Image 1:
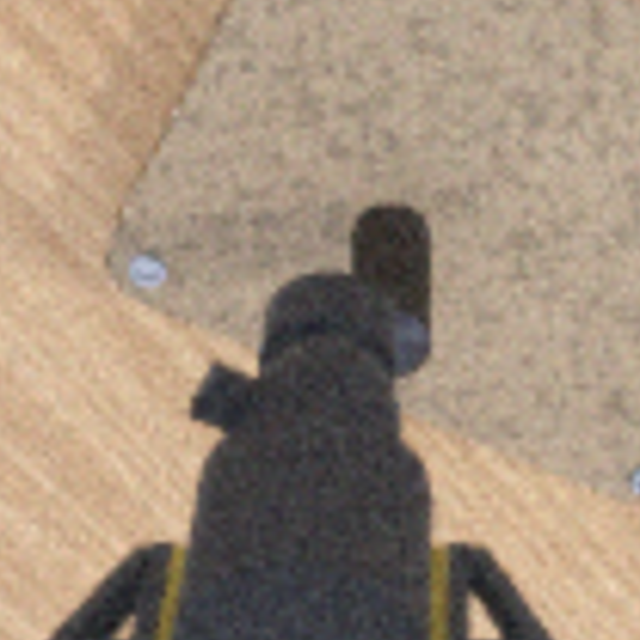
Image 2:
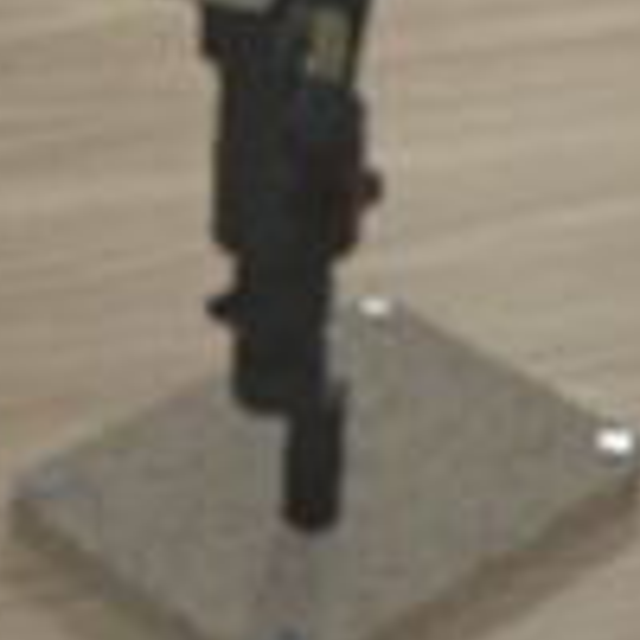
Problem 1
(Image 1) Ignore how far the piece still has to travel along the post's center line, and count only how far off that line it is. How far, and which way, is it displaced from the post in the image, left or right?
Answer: 6.1 mm left

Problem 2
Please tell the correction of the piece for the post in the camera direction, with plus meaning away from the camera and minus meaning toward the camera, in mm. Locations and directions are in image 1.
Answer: +4.0 mm

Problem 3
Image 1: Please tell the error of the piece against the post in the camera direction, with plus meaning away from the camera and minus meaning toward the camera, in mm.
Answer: -4.0 mm

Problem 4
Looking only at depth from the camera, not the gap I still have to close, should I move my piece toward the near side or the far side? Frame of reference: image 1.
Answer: Toward the far side.
